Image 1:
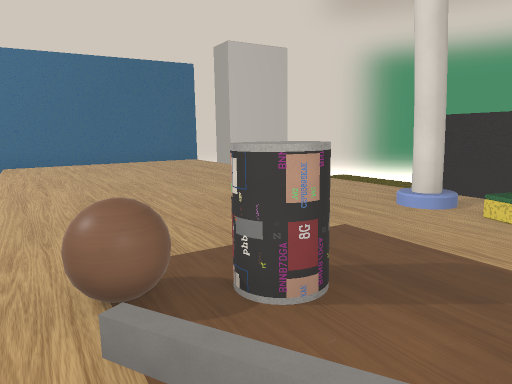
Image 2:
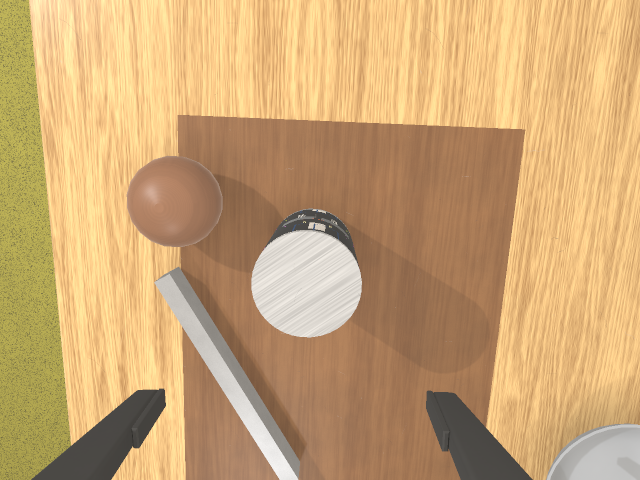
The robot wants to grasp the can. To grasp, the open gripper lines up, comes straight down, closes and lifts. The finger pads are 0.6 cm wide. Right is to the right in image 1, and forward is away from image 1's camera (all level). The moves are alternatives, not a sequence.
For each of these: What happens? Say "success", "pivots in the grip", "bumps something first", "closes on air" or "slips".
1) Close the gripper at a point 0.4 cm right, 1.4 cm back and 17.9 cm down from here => success
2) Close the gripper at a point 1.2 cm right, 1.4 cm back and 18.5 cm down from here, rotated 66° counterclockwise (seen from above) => success
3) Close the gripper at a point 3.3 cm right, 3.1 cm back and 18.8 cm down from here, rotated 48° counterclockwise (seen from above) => slips
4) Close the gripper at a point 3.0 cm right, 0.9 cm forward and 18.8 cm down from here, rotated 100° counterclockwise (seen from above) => slips
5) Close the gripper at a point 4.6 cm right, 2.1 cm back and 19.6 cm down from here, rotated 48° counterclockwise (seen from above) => closes on air
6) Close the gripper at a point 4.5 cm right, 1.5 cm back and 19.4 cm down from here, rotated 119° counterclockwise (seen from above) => bumps something first
